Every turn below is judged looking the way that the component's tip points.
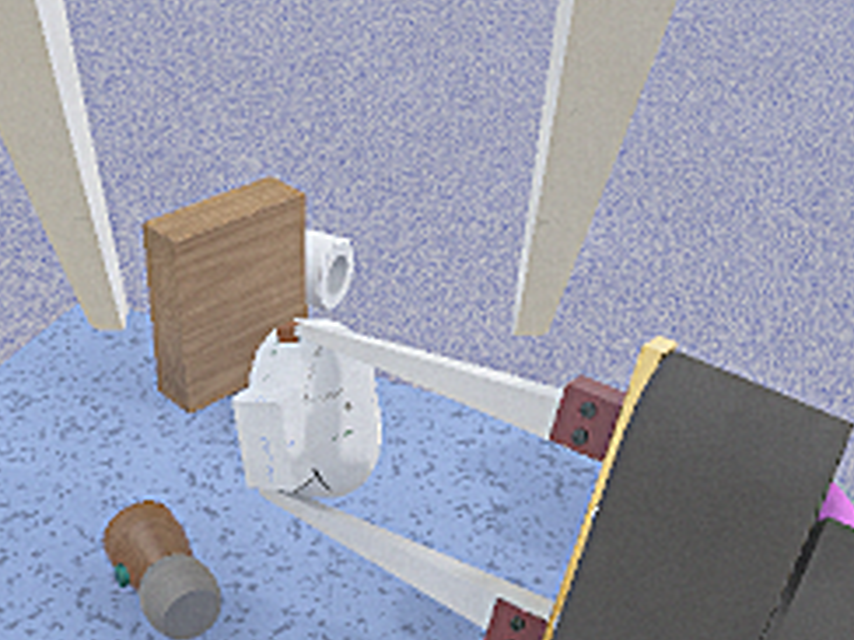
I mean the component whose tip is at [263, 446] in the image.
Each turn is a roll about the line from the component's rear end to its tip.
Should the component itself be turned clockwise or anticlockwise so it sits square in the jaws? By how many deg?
19 degrees anticlockwise

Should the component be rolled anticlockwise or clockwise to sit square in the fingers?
anticlockwise

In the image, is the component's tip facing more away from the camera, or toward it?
toward
